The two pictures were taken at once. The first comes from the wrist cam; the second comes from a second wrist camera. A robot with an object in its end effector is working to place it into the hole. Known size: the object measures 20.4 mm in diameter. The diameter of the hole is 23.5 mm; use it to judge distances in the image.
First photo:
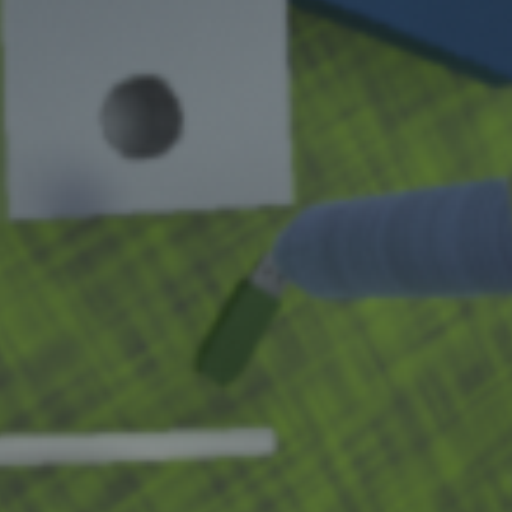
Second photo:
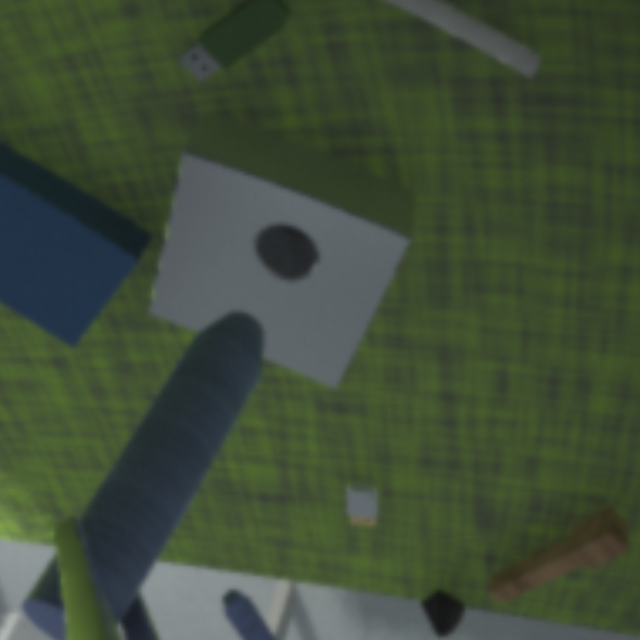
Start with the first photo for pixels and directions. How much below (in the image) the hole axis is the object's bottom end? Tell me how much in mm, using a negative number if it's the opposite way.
+33.5
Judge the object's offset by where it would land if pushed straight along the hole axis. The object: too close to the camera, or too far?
Too far
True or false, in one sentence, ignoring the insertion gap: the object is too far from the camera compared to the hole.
True, it is too far from the camera.
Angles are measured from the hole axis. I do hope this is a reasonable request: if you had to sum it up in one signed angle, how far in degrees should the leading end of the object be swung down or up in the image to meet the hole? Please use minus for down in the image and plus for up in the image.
+6°
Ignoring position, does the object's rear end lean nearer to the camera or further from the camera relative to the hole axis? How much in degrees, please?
further, 7°
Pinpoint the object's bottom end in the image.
(296, 253)
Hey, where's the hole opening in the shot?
(145, 118)
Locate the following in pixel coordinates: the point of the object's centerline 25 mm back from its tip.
(362, 248)
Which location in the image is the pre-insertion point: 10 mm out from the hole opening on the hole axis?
(155, 116)
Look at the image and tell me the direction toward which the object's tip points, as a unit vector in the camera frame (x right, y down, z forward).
[-0.56, 0.06, 0.83]
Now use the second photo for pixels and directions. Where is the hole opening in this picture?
(285, 252)
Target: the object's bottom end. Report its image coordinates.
(243, 328)
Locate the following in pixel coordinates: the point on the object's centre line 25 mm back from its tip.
(207, 390)
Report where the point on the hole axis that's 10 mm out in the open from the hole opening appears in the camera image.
(281, 267)
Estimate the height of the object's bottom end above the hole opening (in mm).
87.3 mm
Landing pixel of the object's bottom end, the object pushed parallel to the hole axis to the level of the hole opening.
(296, 175)
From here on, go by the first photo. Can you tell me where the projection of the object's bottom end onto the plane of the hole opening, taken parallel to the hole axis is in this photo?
(167, 234)
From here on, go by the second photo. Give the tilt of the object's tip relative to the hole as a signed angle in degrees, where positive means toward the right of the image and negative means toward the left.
+7°
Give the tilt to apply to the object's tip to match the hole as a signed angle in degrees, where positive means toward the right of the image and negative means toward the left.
-7°
